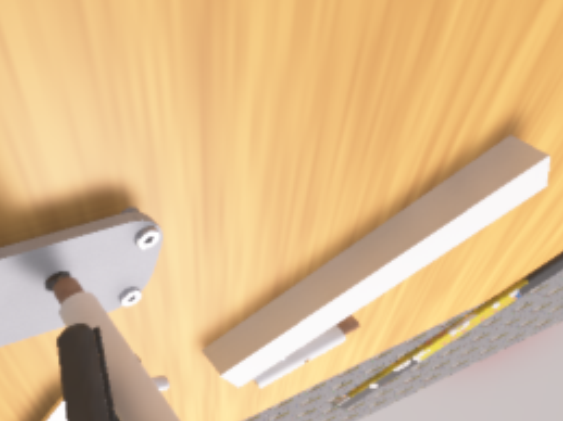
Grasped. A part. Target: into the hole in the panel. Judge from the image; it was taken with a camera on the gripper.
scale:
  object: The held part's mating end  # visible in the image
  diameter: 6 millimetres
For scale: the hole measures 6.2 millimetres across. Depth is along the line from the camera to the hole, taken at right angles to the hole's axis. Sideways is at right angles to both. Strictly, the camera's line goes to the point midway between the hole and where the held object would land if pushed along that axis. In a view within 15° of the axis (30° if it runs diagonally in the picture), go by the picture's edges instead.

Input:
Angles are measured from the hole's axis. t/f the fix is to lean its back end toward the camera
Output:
false
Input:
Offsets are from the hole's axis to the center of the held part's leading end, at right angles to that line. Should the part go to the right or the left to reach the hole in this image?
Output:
The left
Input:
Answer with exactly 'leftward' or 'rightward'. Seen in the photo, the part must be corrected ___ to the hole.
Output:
leftward
